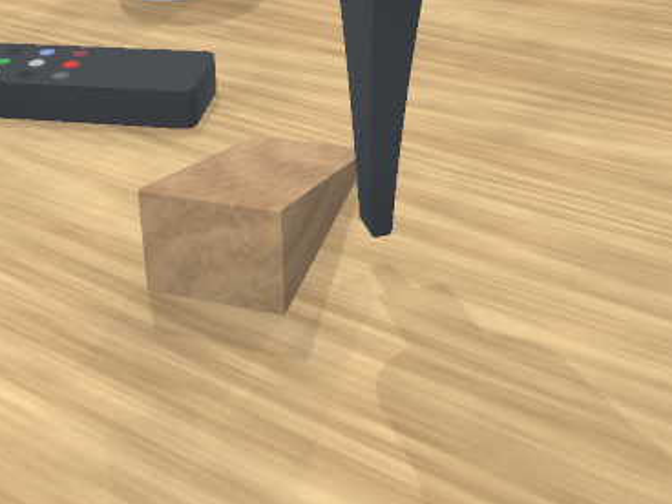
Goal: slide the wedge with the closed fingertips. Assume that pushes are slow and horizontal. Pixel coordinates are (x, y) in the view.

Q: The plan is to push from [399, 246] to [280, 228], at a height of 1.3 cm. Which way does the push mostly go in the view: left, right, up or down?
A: left

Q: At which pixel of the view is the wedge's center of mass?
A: [253, 207]

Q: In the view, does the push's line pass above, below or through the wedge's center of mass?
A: Below it

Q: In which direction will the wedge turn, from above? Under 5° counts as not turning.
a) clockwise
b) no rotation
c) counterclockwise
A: a
